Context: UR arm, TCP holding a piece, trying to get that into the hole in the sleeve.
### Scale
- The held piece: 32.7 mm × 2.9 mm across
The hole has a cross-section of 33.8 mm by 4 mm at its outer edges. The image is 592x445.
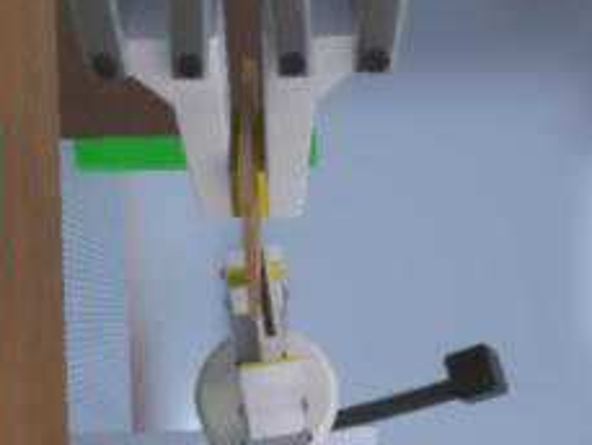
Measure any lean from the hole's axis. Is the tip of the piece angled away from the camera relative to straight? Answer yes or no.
no
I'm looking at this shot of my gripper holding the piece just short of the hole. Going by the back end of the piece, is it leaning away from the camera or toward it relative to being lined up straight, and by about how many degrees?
Away from the camera, 6°
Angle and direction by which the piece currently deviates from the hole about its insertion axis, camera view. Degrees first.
9° clockwise
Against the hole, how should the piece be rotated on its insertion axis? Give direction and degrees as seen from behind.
Anticlockwise 9°
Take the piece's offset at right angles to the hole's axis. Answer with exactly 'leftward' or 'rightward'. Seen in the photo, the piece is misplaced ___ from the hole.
leftward
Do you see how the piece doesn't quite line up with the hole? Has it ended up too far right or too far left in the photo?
It's ended up too far left.
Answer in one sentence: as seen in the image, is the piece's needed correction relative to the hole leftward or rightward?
Its needed correction is rightward.
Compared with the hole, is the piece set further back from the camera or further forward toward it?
Further forward
